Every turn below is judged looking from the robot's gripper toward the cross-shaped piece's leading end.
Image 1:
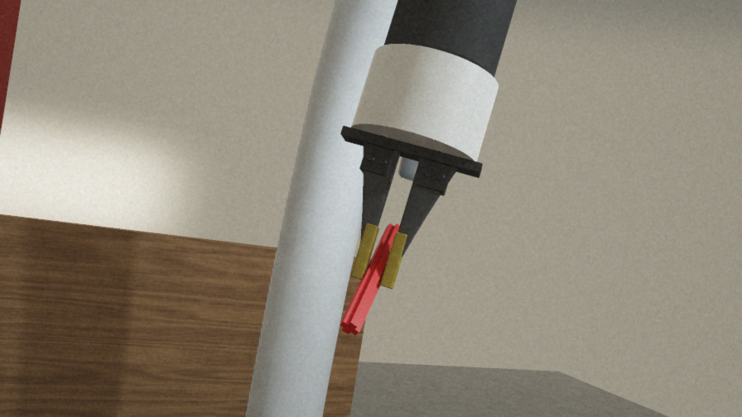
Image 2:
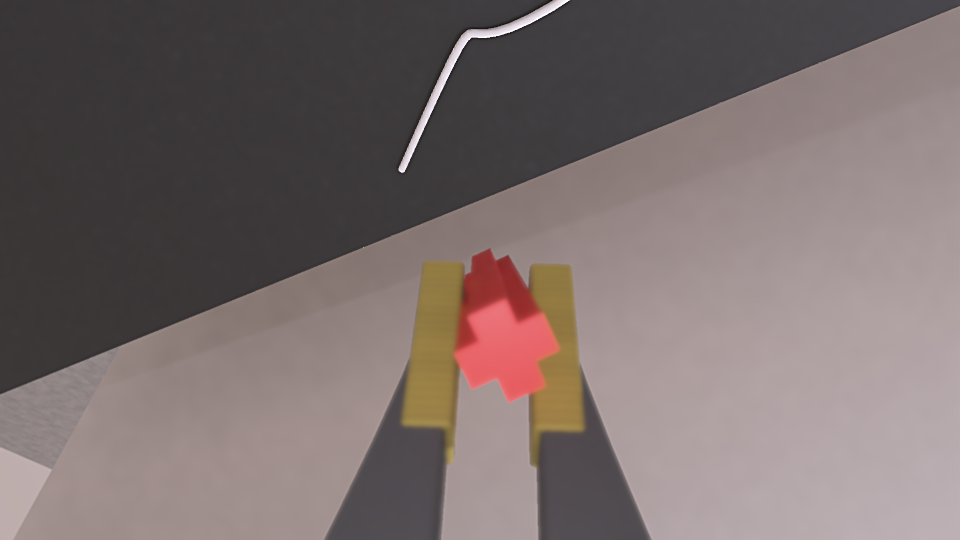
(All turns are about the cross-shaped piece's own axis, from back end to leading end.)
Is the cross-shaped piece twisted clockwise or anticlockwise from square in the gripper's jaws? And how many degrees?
26° anticlockwise
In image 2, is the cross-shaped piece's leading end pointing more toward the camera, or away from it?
Away
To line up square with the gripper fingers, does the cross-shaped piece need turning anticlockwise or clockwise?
Clockwise
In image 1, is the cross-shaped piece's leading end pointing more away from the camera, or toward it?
Toward
